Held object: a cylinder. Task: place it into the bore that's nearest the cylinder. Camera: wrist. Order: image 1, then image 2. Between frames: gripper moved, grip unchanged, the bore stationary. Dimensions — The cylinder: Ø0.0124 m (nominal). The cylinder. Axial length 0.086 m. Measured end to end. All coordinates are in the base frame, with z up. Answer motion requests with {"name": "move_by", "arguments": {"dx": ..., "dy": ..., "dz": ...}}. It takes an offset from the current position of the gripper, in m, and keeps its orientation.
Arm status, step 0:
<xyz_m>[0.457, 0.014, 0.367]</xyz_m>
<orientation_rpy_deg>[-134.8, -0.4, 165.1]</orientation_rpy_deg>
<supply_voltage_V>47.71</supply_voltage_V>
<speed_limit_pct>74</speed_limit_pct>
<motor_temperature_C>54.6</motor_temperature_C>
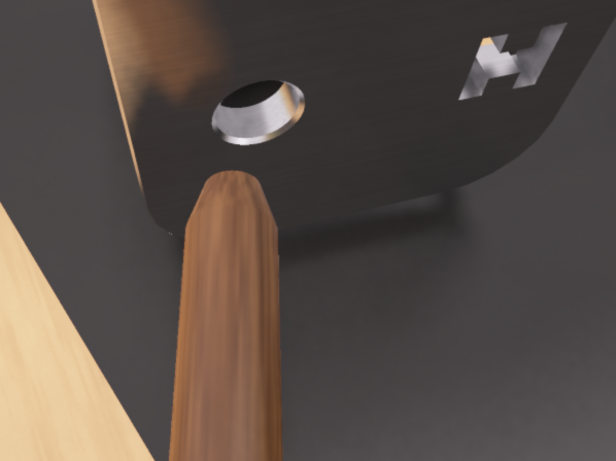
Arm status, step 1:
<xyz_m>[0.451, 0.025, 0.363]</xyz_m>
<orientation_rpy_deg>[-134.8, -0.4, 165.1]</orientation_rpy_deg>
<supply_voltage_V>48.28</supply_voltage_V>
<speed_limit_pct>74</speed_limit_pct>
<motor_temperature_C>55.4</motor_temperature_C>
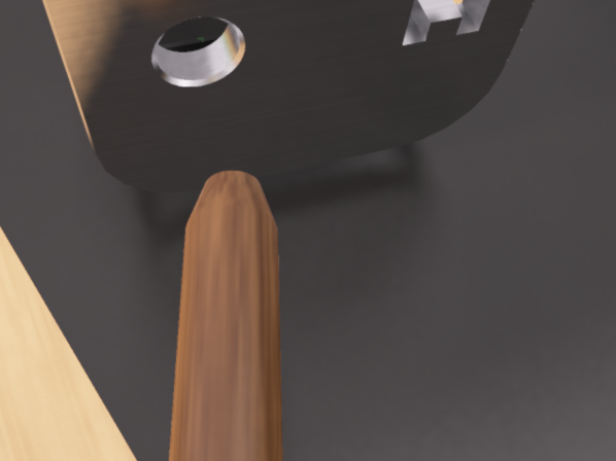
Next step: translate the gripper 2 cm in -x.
{"name": "move_by", "arguments": {"dx": -0.020, "dy": 0.000, "dz": 0.000}}
